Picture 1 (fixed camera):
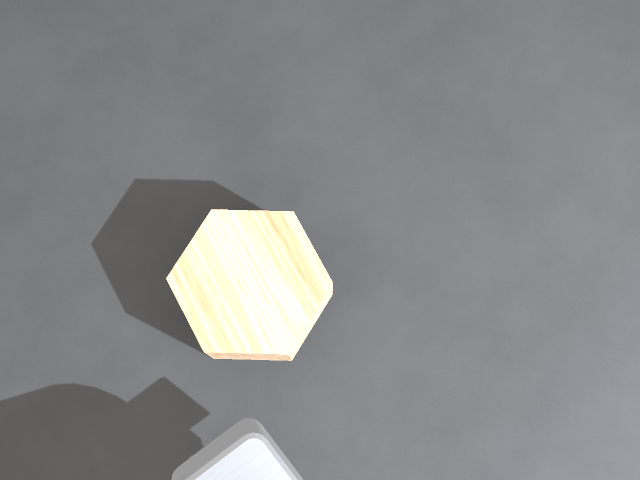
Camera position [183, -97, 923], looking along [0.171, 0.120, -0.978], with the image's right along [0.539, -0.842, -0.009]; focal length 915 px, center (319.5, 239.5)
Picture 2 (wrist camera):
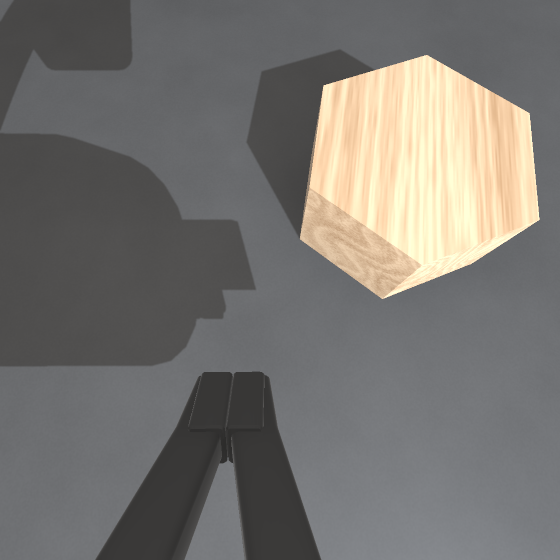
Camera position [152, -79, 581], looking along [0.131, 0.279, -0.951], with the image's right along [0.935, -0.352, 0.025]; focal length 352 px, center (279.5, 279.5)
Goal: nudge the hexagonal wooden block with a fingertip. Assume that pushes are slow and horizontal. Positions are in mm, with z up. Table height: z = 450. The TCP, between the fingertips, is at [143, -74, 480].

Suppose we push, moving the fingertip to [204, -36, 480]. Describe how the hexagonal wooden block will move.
It slides along with almost no turn.
